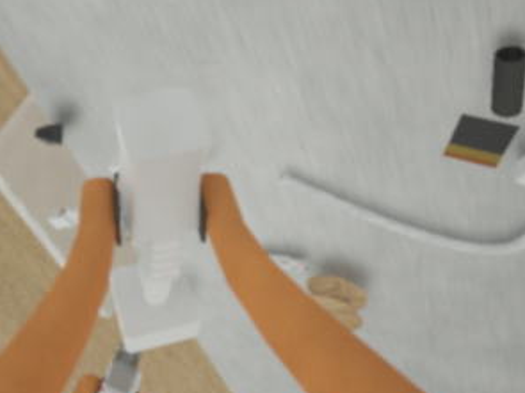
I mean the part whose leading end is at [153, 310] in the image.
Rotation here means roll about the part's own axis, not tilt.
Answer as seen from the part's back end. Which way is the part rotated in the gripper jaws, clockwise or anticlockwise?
anticlockwise
